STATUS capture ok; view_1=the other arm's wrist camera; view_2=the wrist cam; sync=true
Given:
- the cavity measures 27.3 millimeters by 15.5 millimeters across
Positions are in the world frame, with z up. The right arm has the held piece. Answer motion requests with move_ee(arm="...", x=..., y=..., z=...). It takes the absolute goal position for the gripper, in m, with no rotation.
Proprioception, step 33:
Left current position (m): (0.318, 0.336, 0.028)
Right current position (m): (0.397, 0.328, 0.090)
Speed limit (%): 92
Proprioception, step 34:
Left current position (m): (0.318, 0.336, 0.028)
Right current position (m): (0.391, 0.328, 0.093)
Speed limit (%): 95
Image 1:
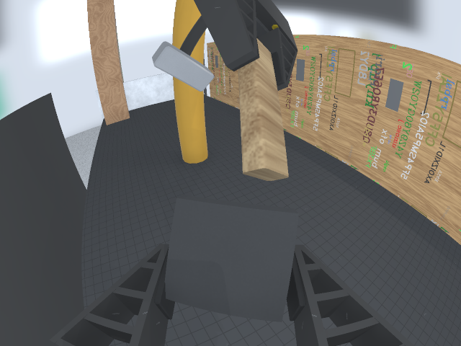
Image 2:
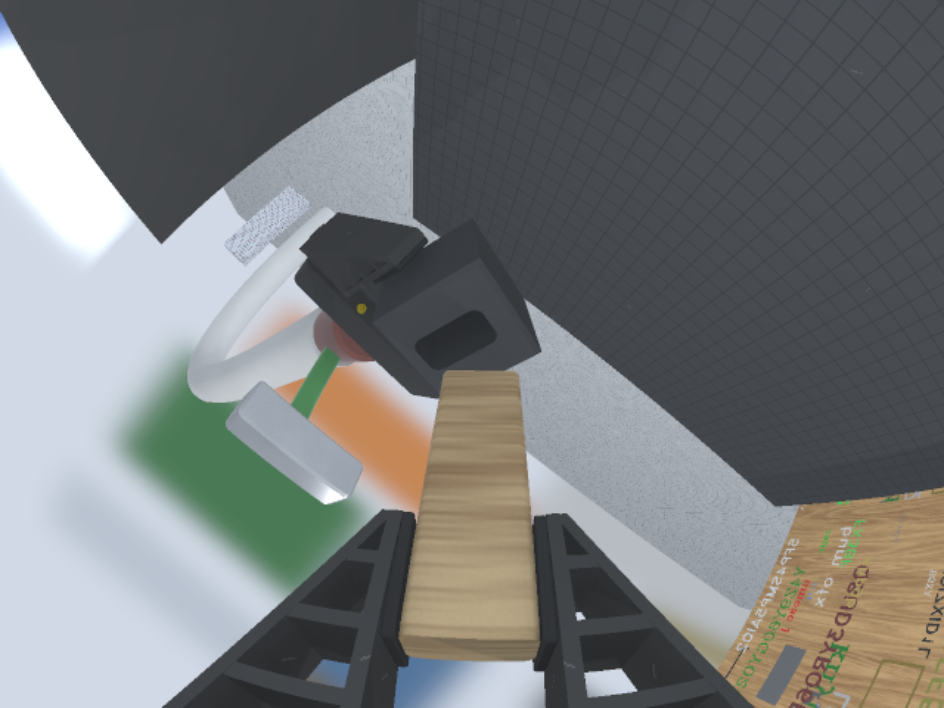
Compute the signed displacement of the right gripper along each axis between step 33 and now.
(-0.006, 0.000, 0.003)

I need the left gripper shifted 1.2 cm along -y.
move_ee(arm="left", x=0.318, y=0.324, z=0.028)

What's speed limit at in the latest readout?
95%
